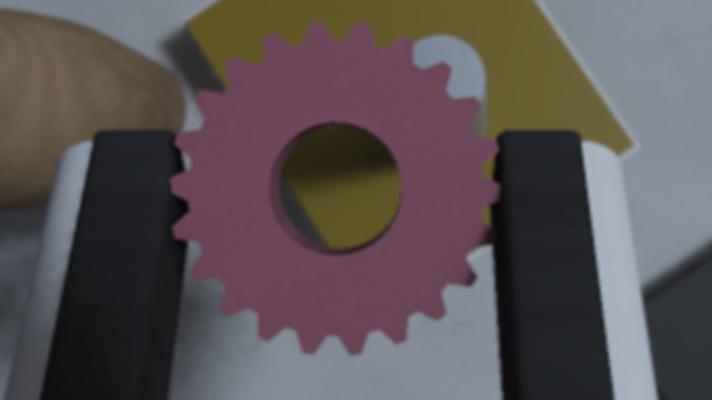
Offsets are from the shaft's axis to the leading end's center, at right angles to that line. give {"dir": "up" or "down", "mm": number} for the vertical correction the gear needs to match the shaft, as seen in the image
{"dir": "up", "mm": 17.1}
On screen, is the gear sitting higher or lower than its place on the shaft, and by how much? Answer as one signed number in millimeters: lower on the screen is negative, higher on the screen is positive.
-17.1 mm
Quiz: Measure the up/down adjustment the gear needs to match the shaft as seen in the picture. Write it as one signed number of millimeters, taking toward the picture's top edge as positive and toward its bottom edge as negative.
+17.1 mm
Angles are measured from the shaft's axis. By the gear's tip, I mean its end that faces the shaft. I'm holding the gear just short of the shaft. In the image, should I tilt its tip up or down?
Down
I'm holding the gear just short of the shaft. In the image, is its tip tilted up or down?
Up
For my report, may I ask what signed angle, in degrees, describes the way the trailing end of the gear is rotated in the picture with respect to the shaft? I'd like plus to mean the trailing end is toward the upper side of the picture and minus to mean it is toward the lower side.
-4°
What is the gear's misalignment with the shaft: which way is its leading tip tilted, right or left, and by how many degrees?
Left, 5 degrees
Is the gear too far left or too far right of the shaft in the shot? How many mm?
Left, 9.9 mm
